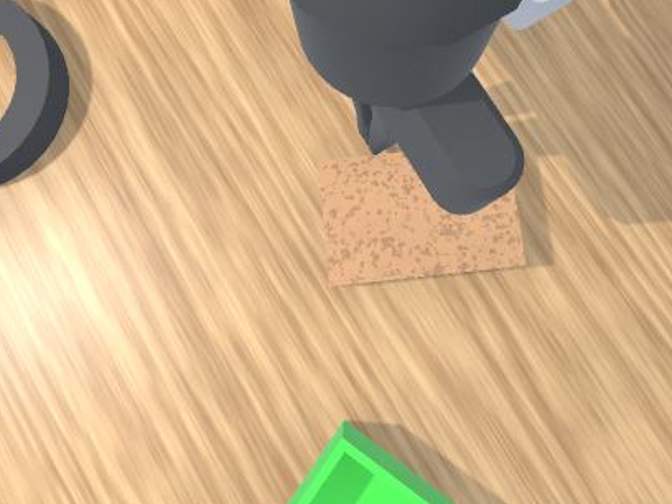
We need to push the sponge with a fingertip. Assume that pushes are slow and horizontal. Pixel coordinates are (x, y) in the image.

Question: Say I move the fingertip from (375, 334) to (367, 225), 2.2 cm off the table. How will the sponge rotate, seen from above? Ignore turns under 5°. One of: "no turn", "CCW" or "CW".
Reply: CW

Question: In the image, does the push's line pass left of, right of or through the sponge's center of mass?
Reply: Left of it

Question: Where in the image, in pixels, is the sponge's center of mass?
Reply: (417, 215)
